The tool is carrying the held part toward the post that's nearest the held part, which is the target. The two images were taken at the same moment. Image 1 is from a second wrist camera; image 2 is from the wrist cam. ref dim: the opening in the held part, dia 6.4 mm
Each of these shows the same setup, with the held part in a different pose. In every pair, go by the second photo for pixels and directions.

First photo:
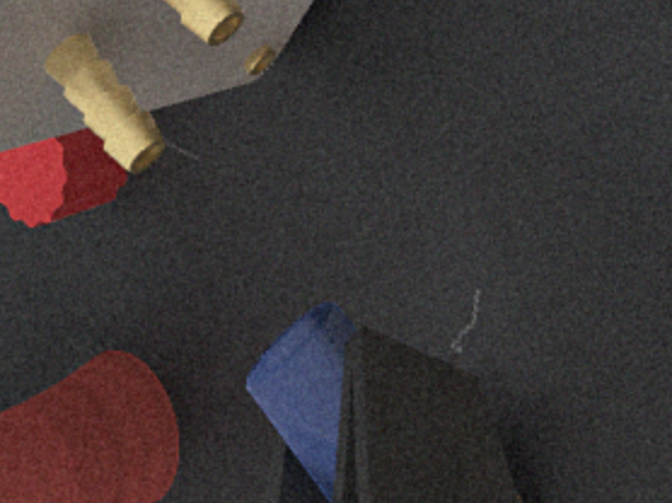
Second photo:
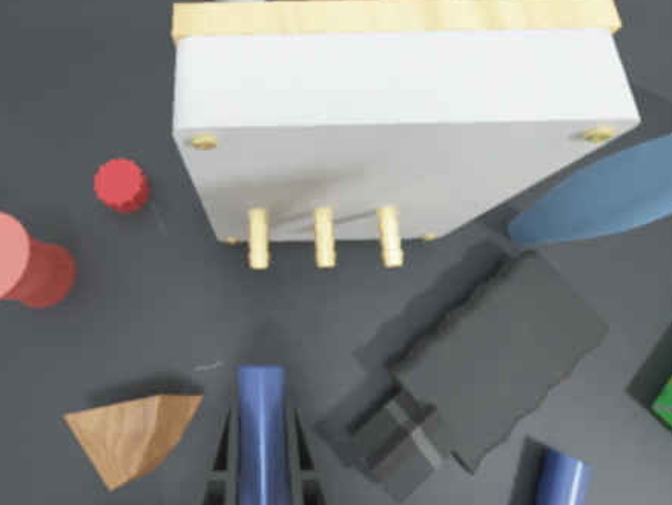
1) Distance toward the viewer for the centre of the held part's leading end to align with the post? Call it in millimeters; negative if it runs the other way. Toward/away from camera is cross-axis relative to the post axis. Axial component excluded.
0
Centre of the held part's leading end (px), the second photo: (261, 365)
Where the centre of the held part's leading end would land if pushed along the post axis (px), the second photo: (259, 267)

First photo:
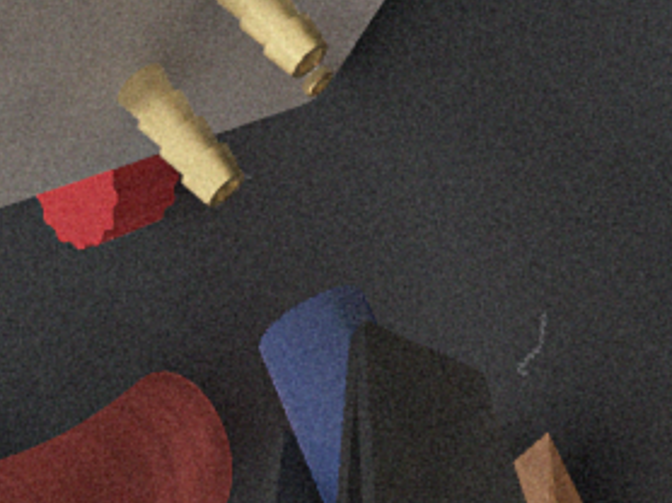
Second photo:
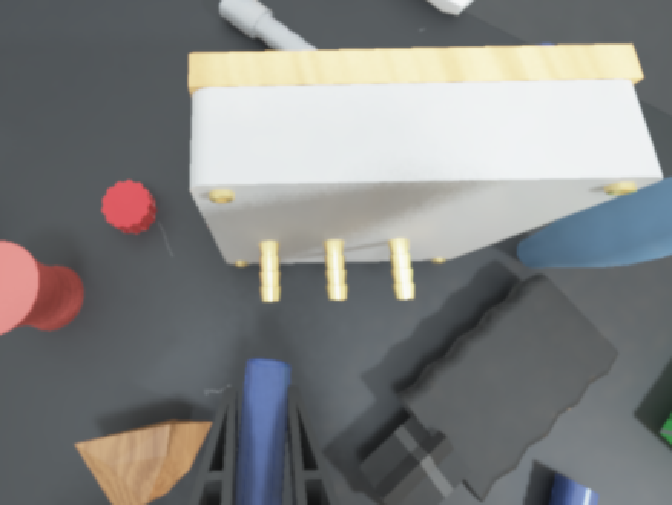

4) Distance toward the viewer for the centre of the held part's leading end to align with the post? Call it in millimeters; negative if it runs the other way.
-1
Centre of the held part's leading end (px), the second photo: (269, 363)
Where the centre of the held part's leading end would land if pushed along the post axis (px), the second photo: (267, 300)
